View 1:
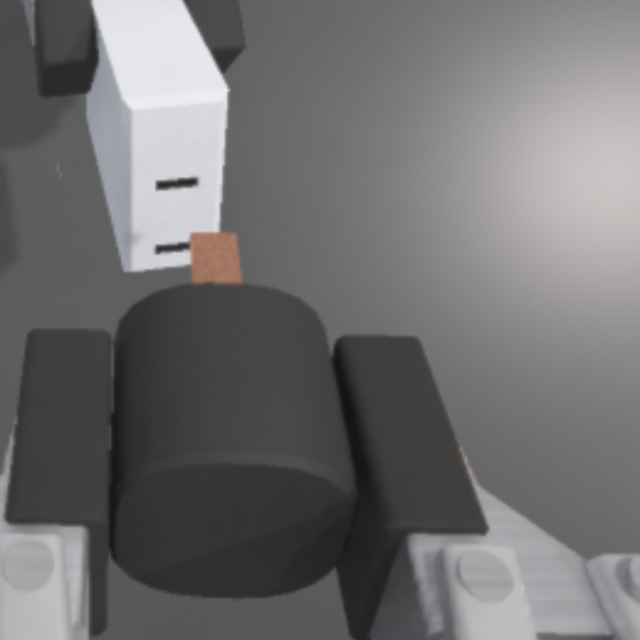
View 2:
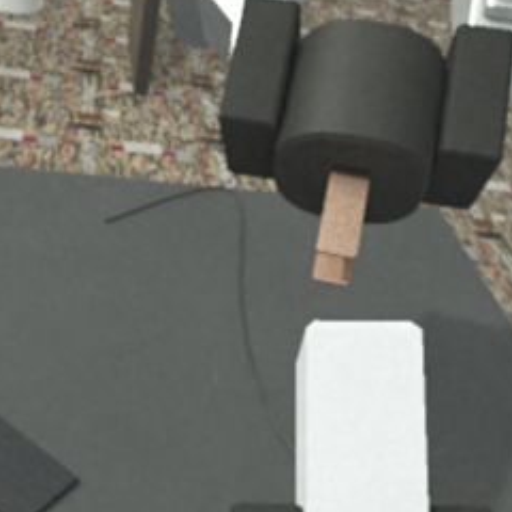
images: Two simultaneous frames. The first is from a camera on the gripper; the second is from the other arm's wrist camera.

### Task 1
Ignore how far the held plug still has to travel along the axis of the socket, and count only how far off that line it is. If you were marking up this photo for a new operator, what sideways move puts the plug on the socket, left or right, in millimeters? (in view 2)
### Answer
Right, 1.8 mm
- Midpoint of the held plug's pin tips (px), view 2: (332, 269)

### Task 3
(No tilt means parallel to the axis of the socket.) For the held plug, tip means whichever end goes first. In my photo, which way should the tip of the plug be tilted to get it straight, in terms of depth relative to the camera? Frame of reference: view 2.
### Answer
Away from the camera

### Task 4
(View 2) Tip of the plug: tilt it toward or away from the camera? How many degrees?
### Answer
Away, 6°
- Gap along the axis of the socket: 0.0127 m

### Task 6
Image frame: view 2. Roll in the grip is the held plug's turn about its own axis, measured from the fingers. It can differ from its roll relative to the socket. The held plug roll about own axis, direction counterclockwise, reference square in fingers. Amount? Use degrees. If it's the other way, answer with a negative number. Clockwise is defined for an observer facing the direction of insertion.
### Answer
0
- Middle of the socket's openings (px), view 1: (176, 216)
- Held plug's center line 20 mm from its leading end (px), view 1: (218, 387)
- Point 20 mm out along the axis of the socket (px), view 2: (343, 229)
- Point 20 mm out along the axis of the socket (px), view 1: (207, 309)
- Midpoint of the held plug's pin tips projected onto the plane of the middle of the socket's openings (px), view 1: (188, 210)

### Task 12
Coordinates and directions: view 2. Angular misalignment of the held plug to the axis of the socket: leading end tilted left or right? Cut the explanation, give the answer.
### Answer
Left

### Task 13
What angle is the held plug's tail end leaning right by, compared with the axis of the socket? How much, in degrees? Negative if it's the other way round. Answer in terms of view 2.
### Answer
10
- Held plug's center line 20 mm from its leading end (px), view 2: (352, 163)
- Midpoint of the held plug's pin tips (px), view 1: (208, 265)

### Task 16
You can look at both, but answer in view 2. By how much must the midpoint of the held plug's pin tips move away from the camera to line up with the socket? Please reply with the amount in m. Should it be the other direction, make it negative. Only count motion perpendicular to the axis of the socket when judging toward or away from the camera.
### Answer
0.0012

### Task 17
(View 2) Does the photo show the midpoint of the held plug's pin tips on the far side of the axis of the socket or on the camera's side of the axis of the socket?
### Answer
Camera's side
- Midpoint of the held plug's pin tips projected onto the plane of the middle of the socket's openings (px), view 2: (333, 345)

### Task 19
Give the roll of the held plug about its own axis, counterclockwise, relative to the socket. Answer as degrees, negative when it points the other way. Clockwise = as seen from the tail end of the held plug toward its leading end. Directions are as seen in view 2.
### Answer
-1
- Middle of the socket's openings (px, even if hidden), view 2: (344, 346)
